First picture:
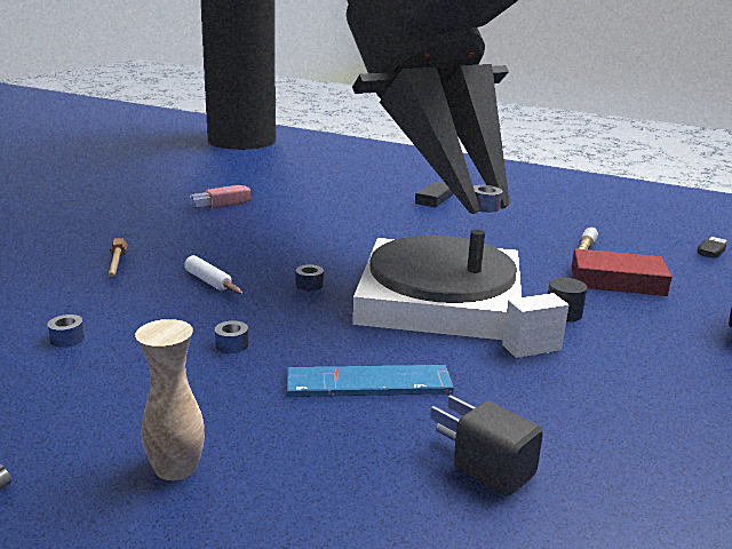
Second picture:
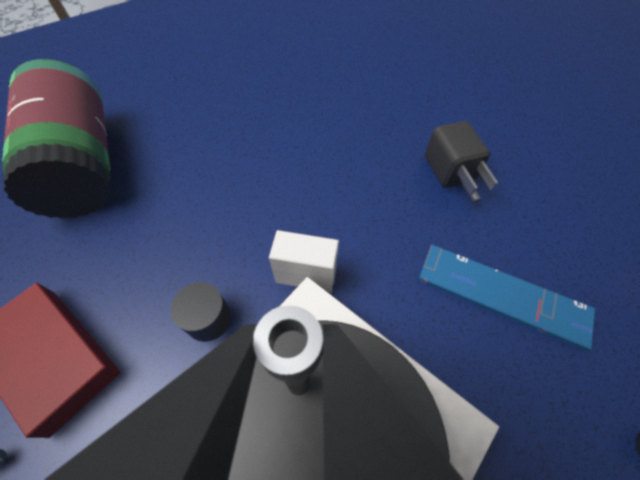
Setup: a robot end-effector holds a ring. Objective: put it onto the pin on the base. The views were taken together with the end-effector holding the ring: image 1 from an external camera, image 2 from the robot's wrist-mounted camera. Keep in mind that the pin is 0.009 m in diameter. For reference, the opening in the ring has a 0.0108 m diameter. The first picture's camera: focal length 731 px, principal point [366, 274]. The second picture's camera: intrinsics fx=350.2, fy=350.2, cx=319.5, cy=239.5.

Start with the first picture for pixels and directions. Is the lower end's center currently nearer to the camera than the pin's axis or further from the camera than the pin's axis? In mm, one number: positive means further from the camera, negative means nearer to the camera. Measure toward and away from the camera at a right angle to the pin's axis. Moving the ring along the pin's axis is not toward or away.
-3
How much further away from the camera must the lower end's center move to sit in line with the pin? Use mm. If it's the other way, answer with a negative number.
+3
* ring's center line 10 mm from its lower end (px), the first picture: [486, 191]
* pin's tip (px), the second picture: [294, 371]
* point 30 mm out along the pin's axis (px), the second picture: [287, 351]
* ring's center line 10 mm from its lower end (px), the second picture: [288, 339]
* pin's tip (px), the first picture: [477, 231]
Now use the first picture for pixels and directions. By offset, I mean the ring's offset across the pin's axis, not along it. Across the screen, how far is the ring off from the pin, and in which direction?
2 mm to the right
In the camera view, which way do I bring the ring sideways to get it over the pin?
To the left
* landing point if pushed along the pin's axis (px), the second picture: [295, 360]
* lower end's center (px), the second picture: [291, 348]
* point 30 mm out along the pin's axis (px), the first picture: [482, 185]
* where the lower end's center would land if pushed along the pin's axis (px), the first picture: [481, 233]
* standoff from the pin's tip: 17 mm
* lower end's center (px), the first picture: [484, 207]
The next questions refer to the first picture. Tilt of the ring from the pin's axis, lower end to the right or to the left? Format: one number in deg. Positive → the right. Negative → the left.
-2
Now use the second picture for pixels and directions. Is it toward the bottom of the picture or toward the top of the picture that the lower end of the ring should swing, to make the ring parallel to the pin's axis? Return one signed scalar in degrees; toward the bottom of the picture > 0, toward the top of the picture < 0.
-2
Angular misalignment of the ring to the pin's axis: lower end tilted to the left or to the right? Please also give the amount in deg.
1 degree right
